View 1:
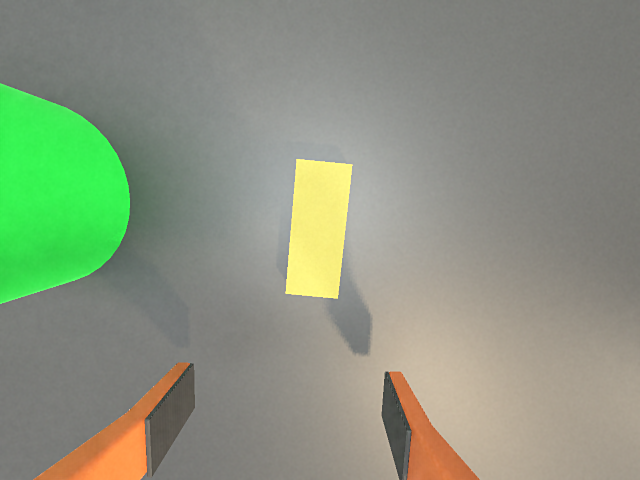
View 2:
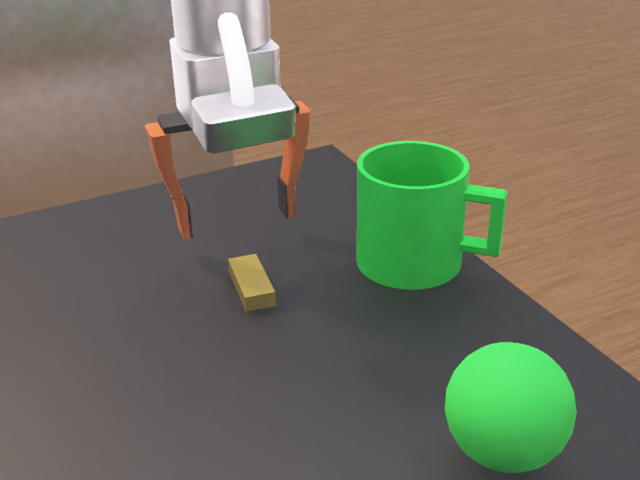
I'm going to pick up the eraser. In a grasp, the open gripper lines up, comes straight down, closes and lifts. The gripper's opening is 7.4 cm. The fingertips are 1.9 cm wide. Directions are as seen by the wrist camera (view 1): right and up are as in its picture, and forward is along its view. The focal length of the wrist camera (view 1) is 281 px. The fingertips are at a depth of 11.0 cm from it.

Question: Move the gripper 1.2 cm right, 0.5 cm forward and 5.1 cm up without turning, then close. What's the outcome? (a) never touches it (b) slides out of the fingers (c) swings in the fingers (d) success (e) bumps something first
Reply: d
